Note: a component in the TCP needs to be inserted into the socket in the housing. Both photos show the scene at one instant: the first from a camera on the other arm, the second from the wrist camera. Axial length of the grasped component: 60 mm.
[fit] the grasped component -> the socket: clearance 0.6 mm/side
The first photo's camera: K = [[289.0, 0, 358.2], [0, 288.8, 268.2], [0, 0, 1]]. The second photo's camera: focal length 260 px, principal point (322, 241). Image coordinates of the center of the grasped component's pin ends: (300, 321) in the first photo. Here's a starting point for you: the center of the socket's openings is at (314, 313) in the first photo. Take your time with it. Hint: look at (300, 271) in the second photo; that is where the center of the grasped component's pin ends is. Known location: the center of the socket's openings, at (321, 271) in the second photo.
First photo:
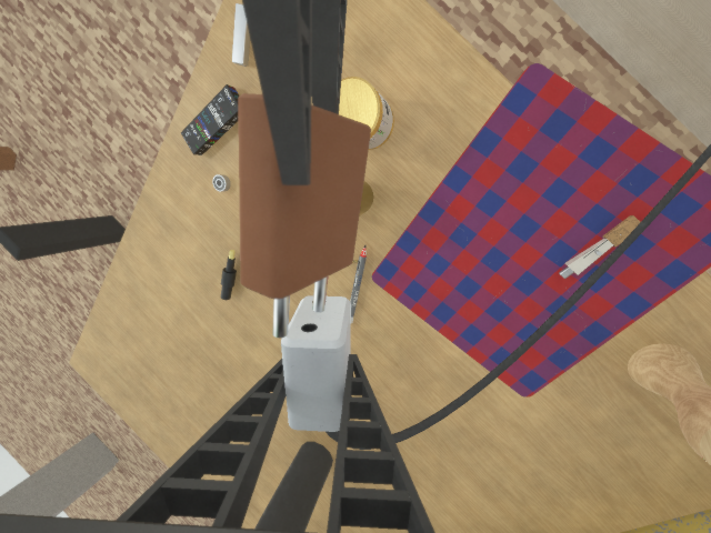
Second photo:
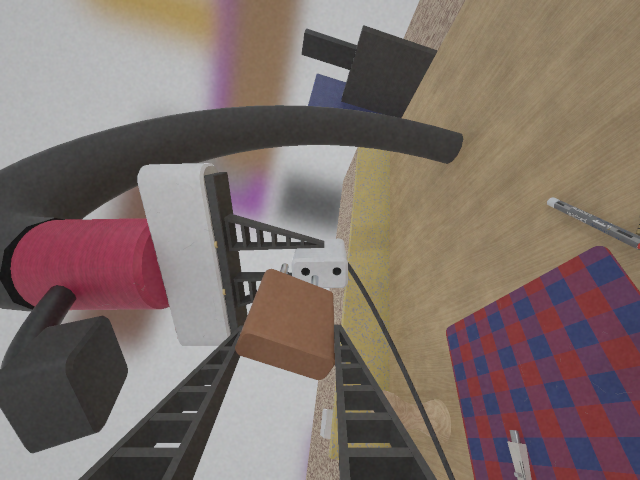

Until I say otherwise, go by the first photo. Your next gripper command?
Swing the component's back end 7° left and 2° away from the camera, pivoting on its tip. Turn it 26° counterclockwise, as seen from its back end. Shift the component 4.7 mm right and 11.4 mm away from the camera. Then push it straight in.
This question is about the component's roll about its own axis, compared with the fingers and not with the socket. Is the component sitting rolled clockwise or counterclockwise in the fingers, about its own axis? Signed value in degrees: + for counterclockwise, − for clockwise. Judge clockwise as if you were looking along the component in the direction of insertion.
-26
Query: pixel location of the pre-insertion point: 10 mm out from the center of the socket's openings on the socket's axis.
(313, 288)
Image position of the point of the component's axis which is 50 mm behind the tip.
(313, 156)
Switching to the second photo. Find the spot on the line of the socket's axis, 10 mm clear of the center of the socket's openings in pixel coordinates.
(320, 279)
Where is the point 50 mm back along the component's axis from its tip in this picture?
(289, 337)
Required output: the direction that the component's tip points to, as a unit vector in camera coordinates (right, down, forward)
[0.02, -0.45, 0.89]
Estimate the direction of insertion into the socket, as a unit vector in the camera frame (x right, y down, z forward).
[0.01, -0.34, 0.94]
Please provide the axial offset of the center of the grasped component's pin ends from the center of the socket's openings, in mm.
4.0 mm
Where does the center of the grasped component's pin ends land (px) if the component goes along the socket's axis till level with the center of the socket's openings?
(301, 268)
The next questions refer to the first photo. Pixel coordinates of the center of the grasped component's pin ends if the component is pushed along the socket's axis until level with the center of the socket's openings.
(301, 332)
